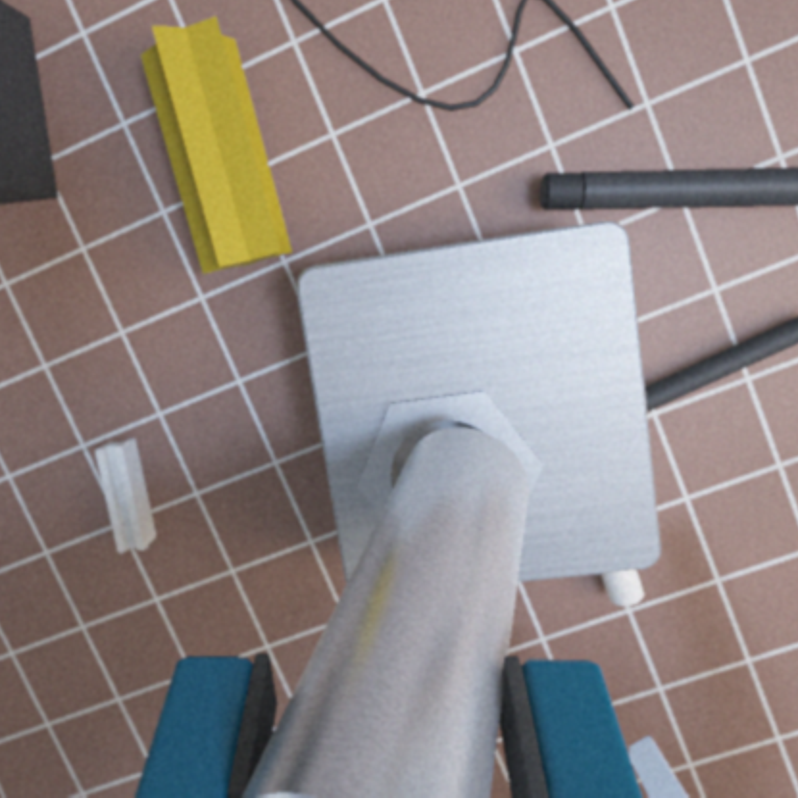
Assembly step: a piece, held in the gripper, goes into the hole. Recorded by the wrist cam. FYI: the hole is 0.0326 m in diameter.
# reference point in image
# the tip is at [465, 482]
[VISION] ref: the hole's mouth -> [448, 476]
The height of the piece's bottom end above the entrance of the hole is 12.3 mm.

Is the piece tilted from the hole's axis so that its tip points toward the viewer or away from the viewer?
toward

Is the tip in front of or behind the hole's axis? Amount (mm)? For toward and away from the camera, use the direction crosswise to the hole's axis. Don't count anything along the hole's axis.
in front, 2 mm

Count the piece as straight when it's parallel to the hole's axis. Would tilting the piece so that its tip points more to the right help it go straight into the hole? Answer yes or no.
no

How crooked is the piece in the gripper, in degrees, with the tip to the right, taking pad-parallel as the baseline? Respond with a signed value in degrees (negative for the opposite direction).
17

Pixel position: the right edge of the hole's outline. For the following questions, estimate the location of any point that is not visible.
[505, 466]

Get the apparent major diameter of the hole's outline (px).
116 px

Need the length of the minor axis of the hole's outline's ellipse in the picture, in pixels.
110 px

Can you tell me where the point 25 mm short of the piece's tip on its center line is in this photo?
[446, 544]

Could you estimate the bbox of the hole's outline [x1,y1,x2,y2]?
[390, 420, 506, 531]

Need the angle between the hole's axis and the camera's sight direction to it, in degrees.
21°

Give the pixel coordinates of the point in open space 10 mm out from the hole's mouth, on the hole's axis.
[450, 489]

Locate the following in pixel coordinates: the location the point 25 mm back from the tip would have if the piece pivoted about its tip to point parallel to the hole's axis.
[475, 524]

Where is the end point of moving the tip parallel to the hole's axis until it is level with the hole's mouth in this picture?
[461, 466]
